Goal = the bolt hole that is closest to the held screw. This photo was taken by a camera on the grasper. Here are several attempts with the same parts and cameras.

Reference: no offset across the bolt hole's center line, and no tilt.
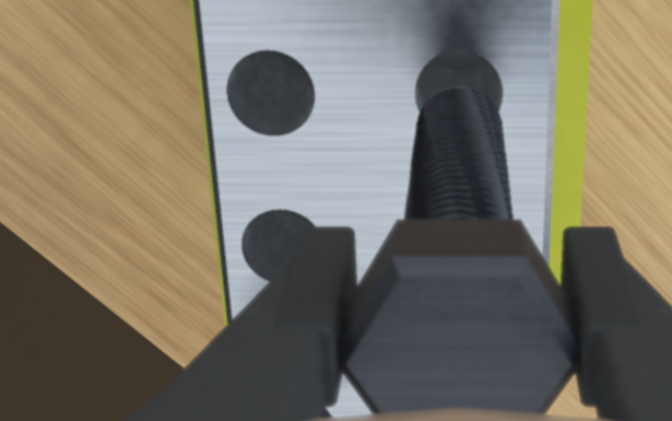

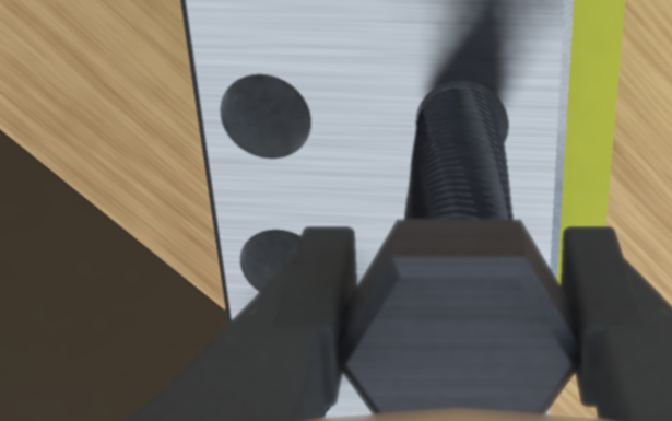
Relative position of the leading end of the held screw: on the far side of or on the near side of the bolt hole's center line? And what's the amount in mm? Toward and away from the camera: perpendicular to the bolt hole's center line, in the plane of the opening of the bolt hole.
Near side, 2.3 mm
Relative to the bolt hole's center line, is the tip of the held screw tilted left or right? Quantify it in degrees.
Left, 3.5 deg
